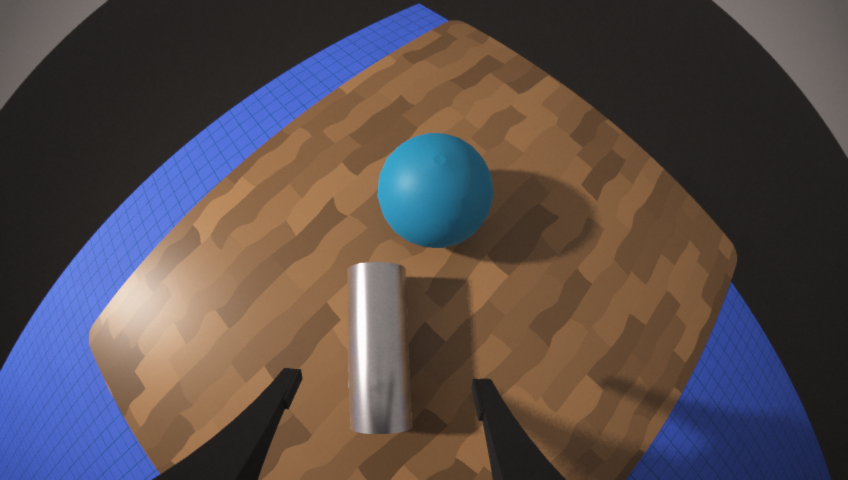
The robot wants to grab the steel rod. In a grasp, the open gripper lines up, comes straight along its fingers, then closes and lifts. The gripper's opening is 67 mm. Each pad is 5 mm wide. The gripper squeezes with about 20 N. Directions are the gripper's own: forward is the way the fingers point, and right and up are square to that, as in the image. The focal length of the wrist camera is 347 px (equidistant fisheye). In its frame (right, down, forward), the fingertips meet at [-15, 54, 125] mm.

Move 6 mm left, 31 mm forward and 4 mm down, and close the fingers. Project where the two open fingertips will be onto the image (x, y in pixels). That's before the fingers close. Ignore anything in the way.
[309, 339] and [449, 347]

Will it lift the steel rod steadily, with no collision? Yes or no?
No
